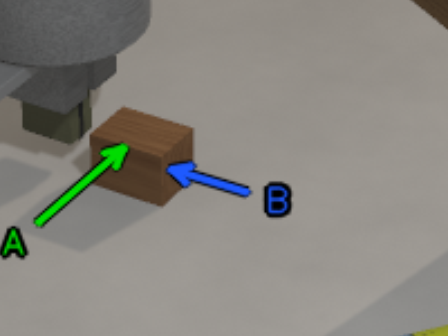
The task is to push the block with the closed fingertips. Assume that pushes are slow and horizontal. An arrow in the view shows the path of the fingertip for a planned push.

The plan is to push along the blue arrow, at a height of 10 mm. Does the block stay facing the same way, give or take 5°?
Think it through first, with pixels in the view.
The push goes from (246, 192) to (171, 169).
In the view, it goes mostly left.
The center of mass is at (142, 156).
The push's line passes through the center of mass.
Pushing left, through the center of mass, slides it with almost no turn.
Answer: Yes
